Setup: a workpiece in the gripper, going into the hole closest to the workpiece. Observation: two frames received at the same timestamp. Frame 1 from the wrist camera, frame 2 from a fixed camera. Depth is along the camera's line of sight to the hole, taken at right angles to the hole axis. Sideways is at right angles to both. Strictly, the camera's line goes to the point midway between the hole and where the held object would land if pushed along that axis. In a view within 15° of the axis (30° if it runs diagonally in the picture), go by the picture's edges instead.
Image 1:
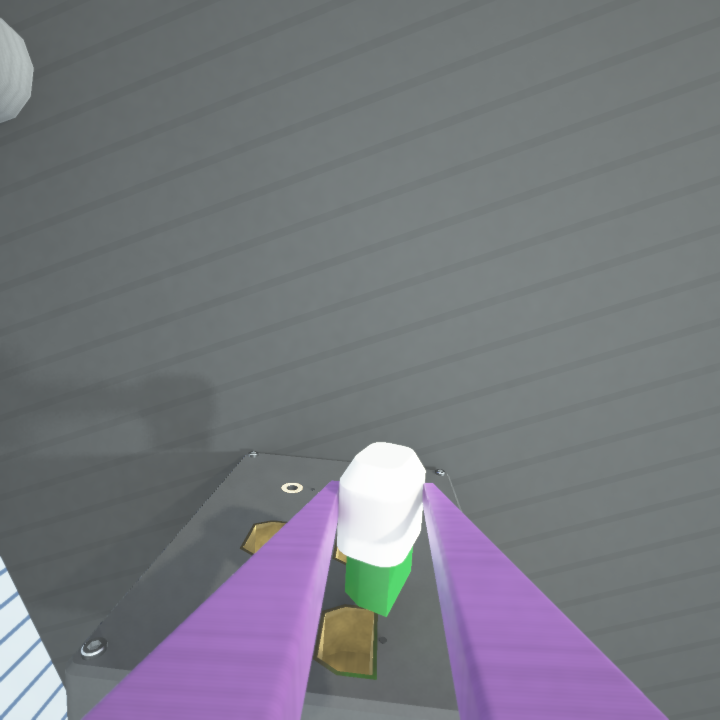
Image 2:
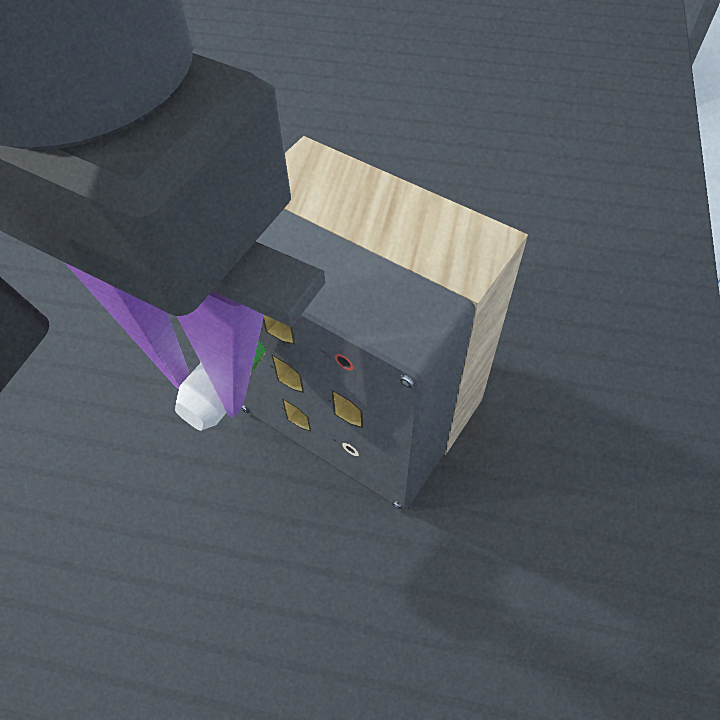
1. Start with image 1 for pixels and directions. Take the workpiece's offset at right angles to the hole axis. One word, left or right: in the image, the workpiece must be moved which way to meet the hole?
left
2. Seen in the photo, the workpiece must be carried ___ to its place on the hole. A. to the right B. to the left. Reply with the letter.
B
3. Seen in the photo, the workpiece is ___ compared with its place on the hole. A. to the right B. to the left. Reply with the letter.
A
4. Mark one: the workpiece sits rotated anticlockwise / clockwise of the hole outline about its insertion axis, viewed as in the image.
clockwise
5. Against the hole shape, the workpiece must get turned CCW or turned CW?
CCW
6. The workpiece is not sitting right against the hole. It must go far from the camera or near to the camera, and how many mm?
Near to the camera, by 8 mm.
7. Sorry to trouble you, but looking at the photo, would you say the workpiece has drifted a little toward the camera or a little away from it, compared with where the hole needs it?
away
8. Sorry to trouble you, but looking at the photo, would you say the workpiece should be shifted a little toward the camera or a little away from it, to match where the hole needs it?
toward
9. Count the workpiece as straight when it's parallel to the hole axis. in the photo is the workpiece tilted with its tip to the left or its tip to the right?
right
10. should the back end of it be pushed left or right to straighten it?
right
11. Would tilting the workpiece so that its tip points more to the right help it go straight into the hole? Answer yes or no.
no
